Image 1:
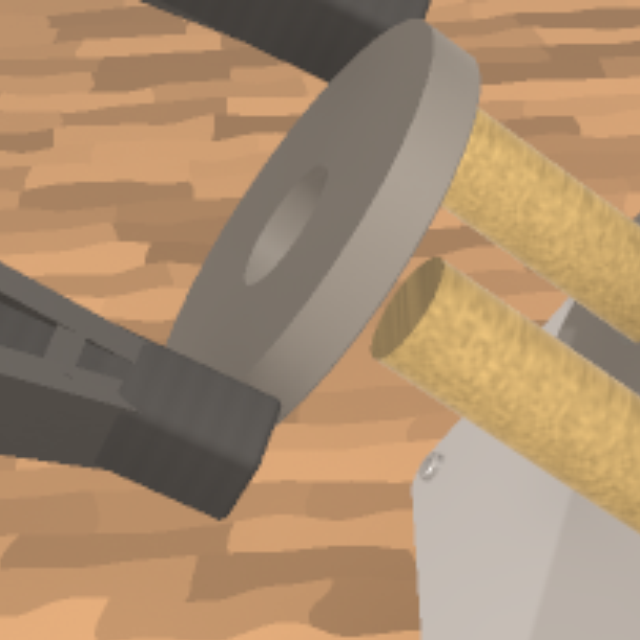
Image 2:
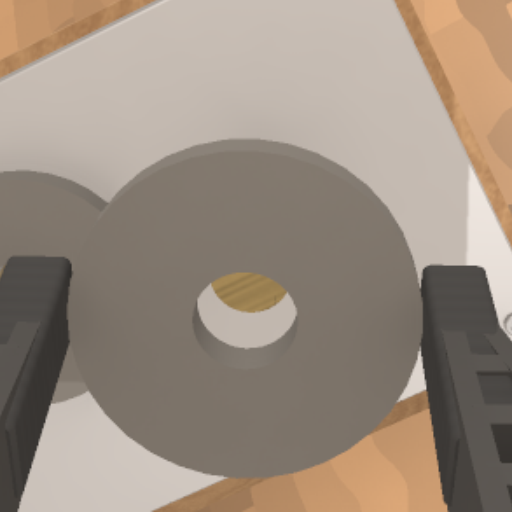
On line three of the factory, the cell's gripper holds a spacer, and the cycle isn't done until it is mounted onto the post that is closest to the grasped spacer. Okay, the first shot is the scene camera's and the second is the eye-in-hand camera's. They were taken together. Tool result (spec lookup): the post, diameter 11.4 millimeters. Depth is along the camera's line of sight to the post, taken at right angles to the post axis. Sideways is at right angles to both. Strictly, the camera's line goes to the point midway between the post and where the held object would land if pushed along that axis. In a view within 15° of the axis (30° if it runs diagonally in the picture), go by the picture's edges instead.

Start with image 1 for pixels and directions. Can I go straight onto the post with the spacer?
Yes. It's lined up and straight, so slide it straight on.
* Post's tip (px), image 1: [406, 308]
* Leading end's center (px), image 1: [332, 257]
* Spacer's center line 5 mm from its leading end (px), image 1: [290, 227]
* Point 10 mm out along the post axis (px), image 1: [323, 251]
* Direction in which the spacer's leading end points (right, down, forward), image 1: [0.80, 0.47, 0.36]
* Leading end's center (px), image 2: [247, 302]
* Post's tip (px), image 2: [250, 274]
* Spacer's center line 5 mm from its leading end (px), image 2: [245, 319]
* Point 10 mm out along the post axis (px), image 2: [247, 306]
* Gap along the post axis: 9 mm
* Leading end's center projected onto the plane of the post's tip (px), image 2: [250, 274]
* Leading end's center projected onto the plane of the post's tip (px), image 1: [407, 307]
